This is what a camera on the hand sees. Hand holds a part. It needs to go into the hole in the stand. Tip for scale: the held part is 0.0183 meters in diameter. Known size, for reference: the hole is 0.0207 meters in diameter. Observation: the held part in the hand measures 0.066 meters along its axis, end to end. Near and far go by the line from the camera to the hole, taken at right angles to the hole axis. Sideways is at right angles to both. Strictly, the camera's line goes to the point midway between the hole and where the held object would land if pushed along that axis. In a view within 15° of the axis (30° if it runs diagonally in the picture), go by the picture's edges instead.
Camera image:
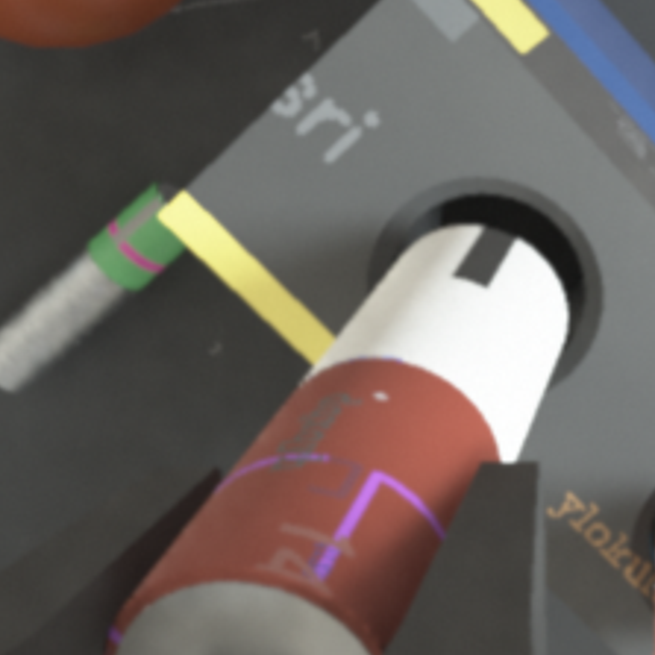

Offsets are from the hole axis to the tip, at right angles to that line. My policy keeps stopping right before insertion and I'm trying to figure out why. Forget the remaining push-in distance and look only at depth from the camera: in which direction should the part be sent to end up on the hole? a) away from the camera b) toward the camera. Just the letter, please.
b

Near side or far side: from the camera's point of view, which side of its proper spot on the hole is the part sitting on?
Far side

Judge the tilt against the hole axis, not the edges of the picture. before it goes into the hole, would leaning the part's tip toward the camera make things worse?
yes
